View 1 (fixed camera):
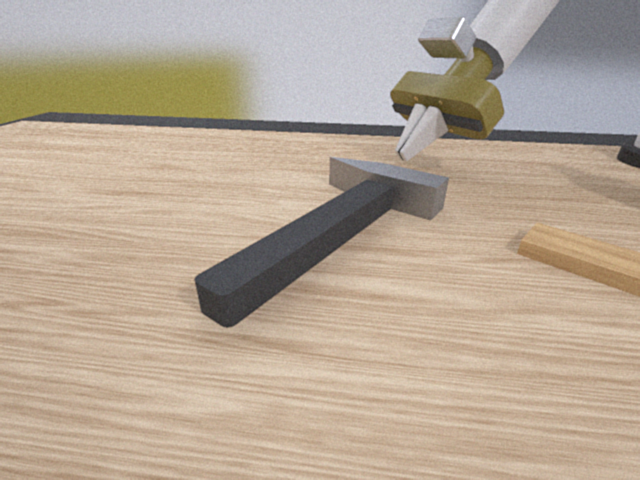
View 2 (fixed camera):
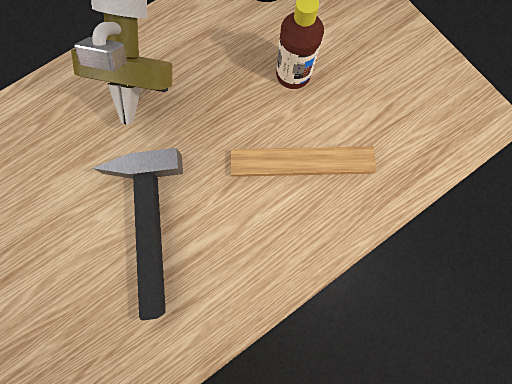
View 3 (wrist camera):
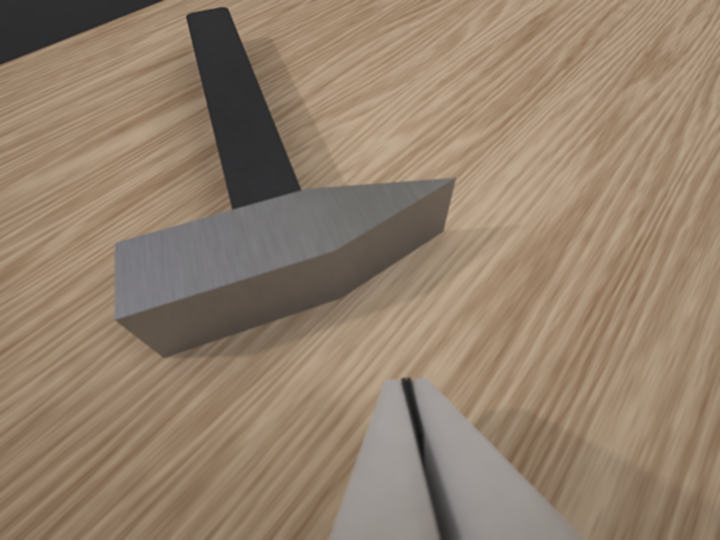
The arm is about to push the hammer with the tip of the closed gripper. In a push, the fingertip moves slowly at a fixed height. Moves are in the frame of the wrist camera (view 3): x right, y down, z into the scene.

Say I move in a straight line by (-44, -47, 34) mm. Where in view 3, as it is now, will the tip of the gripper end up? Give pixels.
(274, 240)

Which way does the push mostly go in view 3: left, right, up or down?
up

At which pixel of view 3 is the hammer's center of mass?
(270, 239)

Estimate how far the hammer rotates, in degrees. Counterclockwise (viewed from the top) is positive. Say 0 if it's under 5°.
0

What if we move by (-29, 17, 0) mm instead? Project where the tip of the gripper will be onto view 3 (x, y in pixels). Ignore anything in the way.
(301, 465)

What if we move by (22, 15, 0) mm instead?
(485, 457)

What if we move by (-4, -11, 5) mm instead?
(391, 359)

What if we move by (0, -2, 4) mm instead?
(404, 391)
